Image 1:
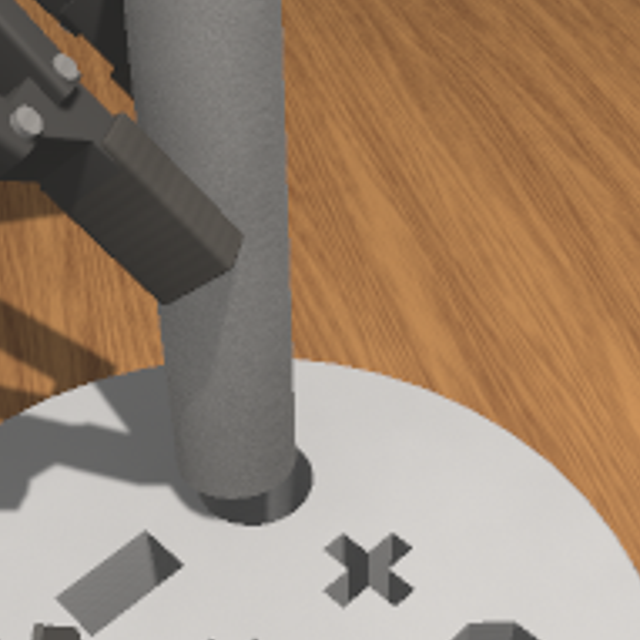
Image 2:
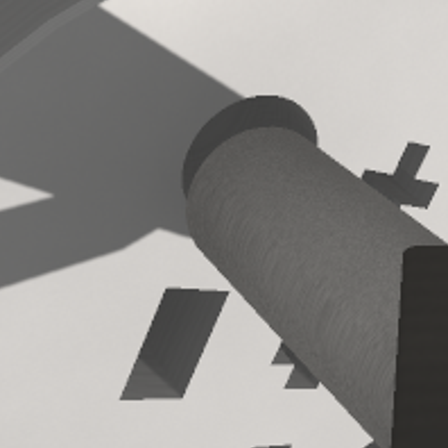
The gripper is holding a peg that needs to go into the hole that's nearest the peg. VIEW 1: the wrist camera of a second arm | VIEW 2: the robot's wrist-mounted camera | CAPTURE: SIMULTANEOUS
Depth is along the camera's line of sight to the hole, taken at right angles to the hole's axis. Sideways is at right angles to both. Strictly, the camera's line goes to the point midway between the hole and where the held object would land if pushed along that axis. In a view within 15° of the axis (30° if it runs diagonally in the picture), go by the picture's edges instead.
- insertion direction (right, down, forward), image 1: [0.04, 0.63, 0.77]
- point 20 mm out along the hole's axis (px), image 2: (311, 224)
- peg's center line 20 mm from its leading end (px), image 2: (318, 252)
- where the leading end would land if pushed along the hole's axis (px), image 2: (237, 176)
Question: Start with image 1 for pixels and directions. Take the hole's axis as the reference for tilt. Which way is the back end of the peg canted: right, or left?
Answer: It's canted right.
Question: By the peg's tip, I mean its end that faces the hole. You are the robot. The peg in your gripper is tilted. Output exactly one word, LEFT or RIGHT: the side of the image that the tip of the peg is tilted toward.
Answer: LEFT
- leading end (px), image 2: (259, 199)
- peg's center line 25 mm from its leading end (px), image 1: (228, 362)
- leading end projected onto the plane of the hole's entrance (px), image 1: (239, 481)
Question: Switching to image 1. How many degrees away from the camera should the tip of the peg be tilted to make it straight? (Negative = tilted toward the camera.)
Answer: 7°
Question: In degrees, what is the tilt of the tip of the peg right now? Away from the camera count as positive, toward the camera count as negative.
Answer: -7°
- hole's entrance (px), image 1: (254, 479)
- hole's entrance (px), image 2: (252, 163)
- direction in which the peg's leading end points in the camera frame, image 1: [0.02, 0.73, 0.68]
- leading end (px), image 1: (236, 457)
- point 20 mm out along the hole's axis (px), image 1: (247, 416)
